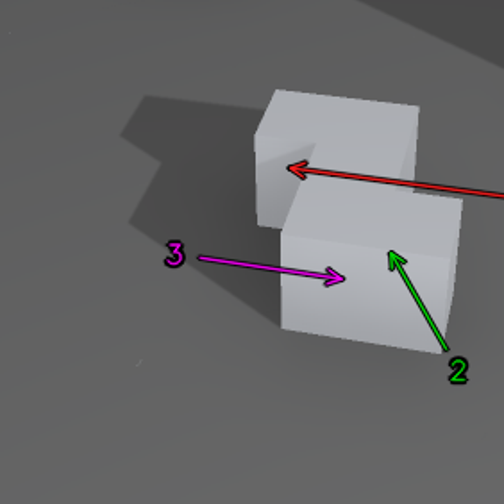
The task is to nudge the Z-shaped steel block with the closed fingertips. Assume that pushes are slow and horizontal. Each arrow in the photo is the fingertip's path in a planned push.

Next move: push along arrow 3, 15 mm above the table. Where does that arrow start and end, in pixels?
From (199, 257) to (341, 278)

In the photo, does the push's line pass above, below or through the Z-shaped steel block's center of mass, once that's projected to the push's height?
Below it

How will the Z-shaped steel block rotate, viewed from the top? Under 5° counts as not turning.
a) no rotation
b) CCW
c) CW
b
